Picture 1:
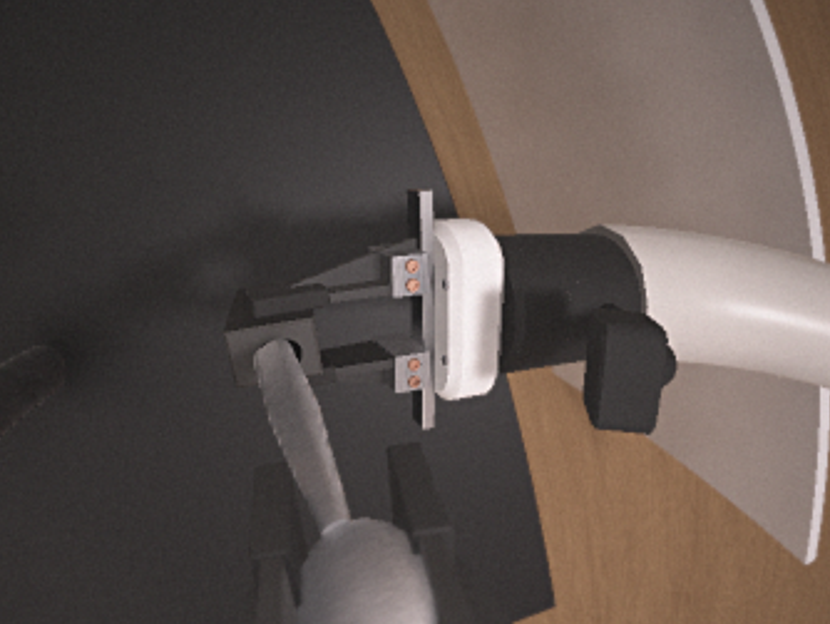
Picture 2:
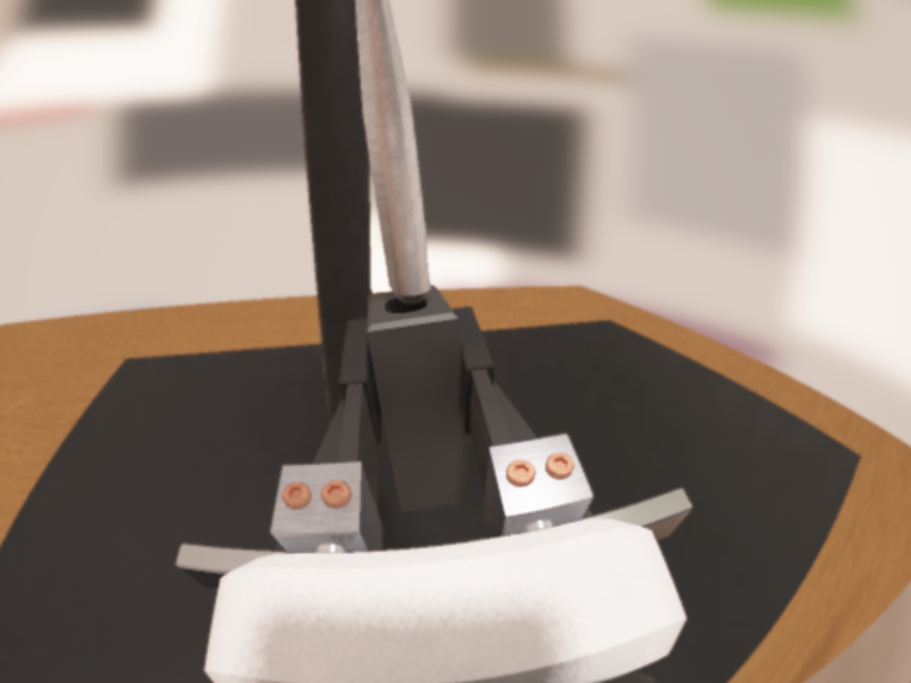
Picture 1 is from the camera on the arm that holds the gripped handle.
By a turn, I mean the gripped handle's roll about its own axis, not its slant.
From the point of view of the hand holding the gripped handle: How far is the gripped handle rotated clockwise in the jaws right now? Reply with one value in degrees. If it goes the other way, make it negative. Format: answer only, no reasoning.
-21
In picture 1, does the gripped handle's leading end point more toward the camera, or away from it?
away
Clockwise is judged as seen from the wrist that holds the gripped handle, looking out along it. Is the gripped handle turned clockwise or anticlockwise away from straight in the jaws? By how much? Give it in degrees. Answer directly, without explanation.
21° anticlockwise
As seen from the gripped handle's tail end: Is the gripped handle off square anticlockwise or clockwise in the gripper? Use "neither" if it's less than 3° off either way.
anticlockwise
